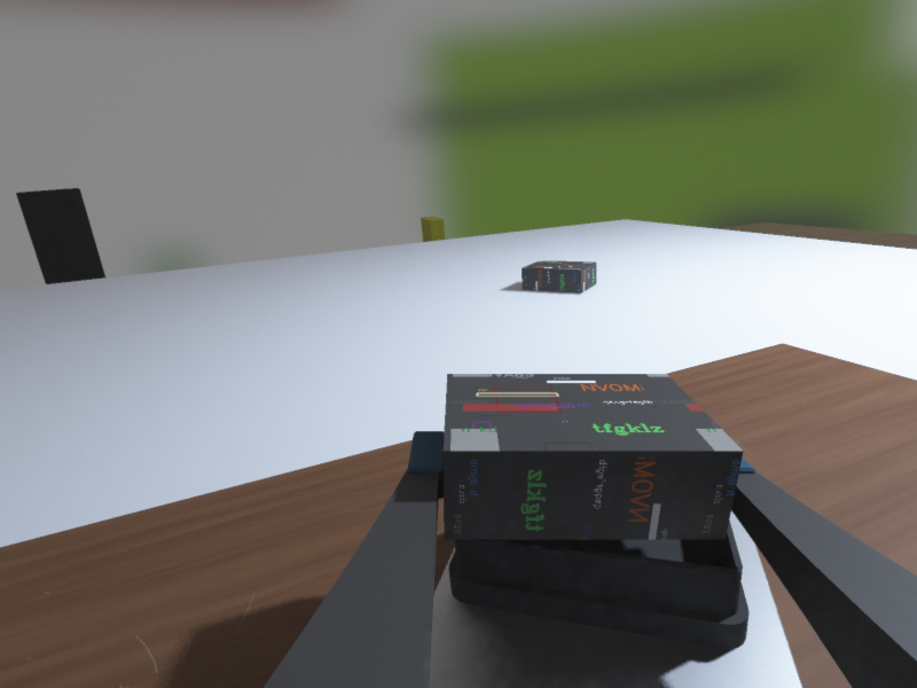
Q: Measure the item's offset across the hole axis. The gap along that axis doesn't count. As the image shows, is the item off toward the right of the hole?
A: No
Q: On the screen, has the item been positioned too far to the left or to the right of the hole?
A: It has been positioned too far to the left.
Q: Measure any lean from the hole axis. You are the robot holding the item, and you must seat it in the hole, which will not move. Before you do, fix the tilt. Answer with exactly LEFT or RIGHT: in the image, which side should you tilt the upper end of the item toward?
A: LEFT
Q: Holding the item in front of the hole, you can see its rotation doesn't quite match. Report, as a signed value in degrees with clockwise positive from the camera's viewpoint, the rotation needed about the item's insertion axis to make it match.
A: +17 degrees
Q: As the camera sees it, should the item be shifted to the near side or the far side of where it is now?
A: the far side
